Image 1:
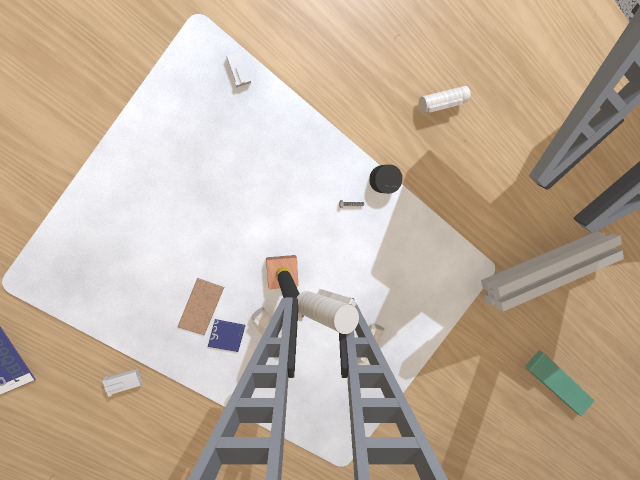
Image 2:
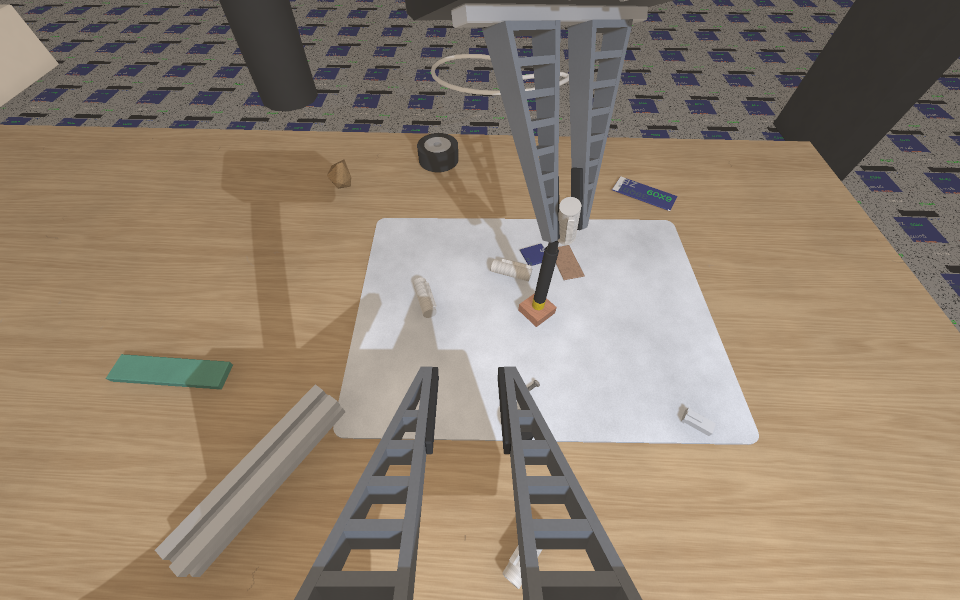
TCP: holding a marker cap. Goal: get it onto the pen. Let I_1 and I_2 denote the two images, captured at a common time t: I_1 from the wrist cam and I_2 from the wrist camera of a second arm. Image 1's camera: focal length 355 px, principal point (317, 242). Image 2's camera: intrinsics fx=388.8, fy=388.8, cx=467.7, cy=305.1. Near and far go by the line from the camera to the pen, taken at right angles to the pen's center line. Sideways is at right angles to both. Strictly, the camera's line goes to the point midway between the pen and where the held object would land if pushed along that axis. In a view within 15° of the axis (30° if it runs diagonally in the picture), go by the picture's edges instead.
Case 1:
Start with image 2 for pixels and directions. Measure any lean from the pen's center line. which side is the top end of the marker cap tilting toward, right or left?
left
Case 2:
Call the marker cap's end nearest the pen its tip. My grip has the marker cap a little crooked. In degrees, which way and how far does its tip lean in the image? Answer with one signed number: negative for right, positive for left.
-4°
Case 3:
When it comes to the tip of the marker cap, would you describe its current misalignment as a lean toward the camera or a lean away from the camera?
Away
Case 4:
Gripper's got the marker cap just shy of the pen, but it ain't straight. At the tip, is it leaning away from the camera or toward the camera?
Away
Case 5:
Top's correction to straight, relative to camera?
19° away from the camera.
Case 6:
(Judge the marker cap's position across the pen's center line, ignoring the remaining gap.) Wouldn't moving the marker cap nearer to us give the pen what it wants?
No
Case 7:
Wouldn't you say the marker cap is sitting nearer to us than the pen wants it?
Yes
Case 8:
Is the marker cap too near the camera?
Yes
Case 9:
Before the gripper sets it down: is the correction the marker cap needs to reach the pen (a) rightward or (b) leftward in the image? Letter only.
b
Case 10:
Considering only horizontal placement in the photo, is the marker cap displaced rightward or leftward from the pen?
It's displaced rightward.
